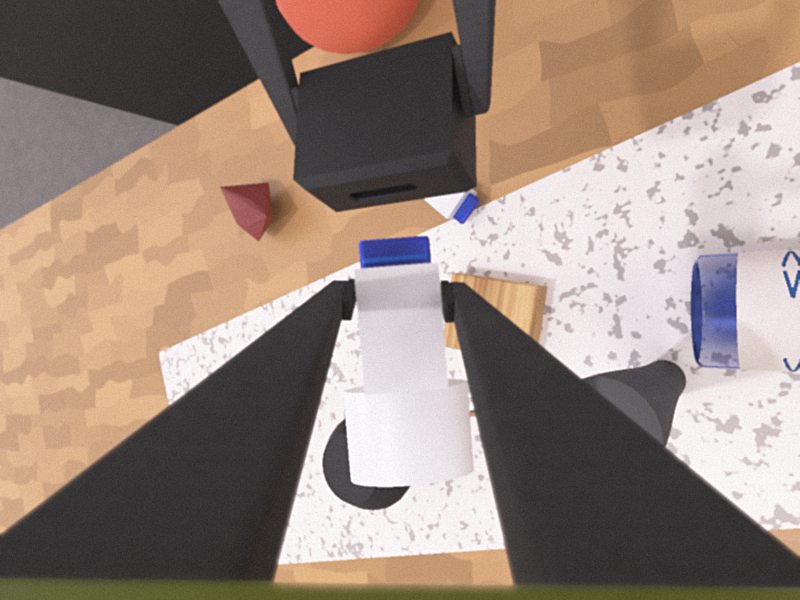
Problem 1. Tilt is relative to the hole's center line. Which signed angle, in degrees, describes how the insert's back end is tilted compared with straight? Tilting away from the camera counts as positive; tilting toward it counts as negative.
+16°

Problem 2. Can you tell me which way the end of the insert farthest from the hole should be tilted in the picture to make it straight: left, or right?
Left

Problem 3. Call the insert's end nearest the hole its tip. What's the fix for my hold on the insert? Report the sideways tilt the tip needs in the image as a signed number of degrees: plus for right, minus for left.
6°

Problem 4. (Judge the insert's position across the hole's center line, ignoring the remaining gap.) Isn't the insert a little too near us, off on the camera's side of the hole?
Yes

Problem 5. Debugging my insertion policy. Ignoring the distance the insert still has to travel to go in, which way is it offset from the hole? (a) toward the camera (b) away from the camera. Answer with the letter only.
a

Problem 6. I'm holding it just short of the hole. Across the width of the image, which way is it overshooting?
To the right.

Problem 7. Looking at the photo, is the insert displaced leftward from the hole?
No
